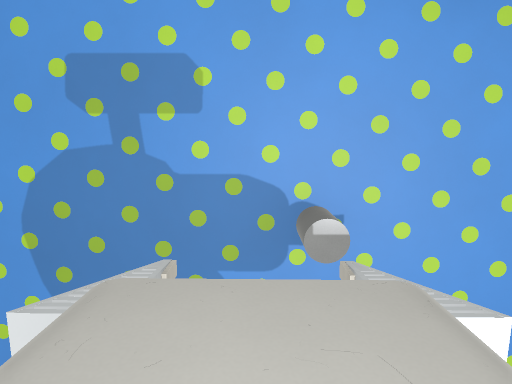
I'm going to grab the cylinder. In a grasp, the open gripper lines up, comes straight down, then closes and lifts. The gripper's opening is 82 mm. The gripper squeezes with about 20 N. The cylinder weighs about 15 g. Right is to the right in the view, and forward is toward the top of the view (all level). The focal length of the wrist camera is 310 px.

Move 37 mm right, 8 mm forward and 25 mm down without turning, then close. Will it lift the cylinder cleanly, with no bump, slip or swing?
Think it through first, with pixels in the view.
Open fingertips: [251, 237] and [393, 238]
Their height above the table: 21 mm
Way in: clear.
The fingers overlap it by 14 mm from their tips.
Width at the pads: 24 mm
Once gripped, the pads press on it head-on.
Weight: about 15 g
Center of mass: [320, 232], 2 mm horizontally from the middle of where it's gripped
The pads can hold that.
Answer: Yes

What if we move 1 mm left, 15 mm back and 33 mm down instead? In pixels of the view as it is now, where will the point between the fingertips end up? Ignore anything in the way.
[256, 270]

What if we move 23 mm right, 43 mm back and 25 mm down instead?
[296, 319]

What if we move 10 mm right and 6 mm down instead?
[276, 263]

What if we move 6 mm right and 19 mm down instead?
[268, 255]

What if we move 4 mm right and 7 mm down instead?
[264, 263]
